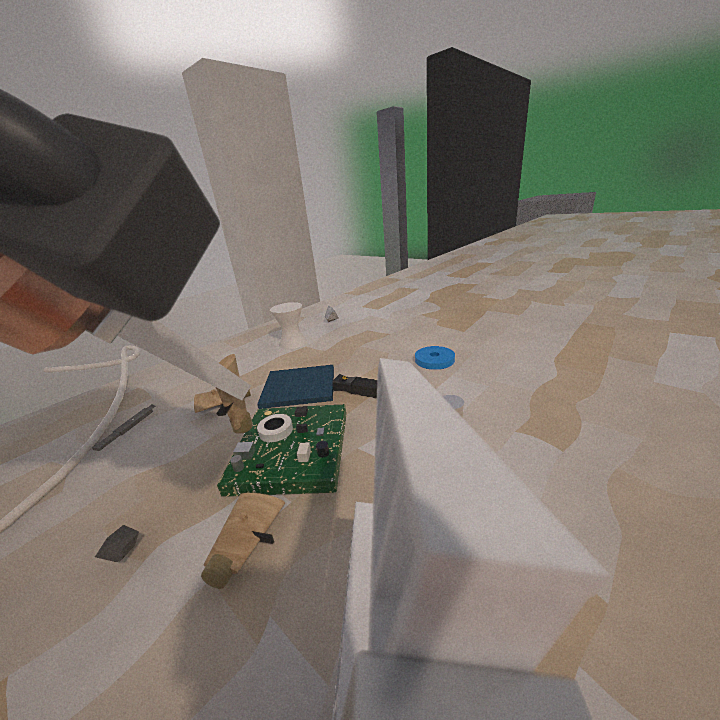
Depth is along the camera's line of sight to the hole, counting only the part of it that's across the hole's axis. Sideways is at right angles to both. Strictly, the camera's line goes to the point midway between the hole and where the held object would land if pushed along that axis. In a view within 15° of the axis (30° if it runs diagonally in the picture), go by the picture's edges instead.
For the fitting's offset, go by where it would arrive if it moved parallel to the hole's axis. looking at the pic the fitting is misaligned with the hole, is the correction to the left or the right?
to the right
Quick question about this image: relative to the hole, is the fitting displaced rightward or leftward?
It's displaced leftward.
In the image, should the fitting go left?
No
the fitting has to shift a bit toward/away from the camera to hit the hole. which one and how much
away, 11 mm
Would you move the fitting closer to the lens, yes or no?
No
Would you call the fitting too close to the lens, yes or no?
Yes
